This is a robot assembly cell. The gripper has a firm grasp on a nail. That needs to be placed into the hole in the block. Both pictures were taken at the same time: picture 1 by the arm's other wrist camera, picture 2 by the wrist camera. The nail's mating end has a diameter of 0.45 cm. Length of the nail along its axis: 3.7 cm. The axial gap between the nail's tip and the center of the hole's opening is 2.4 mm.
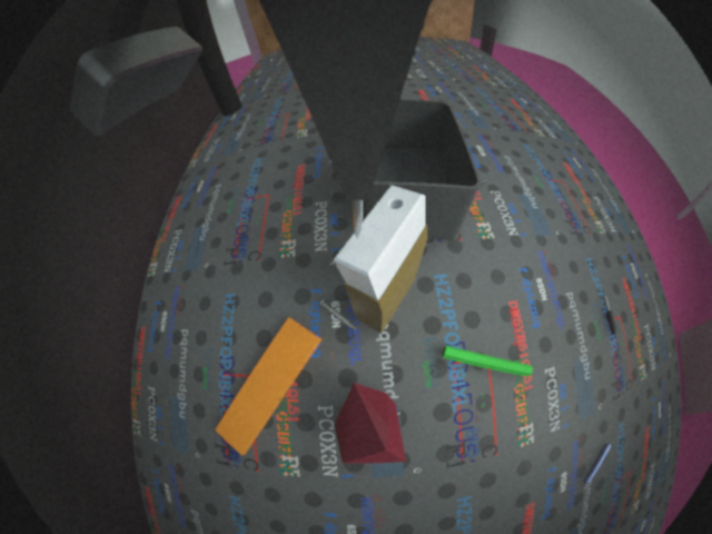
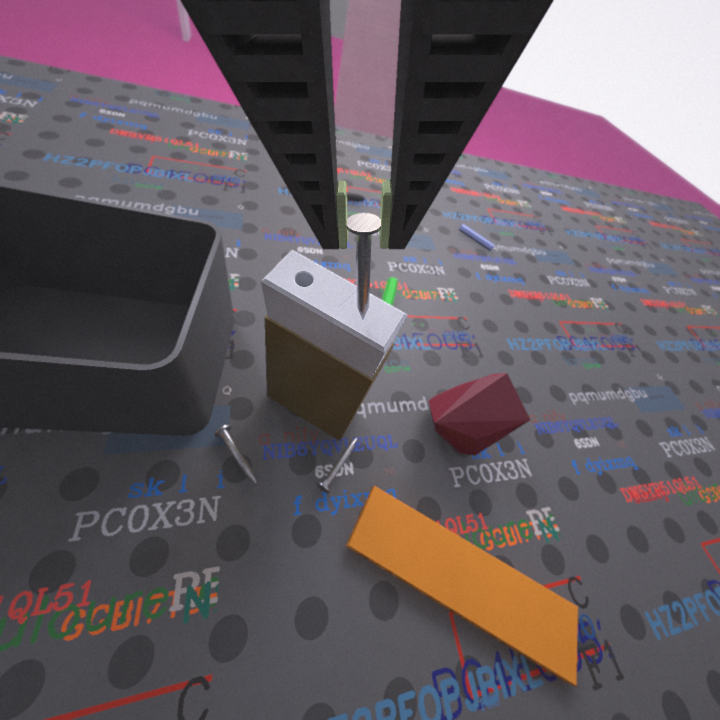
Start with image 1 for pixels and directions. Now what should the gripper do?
Tilt the nail's rear end 13° to the left and 7° toward the viewer, pivoting on its leading end. Move the nail 22.1 mm to the right and 18.9 mm away from the viewer. Then push it straight in.
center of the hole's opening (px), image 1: (395, 203)
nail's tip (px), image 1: (357, 238)
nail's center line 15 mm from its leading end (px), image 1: (357, 213)
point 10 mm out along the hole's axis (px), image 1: (393, 189)
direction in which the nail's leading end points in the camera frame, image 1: [0.00, 0.60, 0.80]
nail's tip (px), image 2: (362, 319)
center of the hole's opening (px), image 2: (304, 279)
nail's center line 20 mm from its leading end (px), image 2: (363, 274)
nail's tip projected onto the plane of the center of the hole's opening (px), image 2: (361, 322)
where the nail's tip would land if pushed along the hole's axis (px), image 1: (358, 241)
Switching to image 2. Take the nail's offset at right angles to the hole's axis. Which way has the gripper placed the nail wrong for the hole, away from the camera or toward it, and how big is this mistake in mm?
Toward the camera, 16.3 mm.
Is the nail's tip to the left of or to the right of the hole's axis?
right
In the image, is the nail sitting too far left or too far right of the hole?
Right
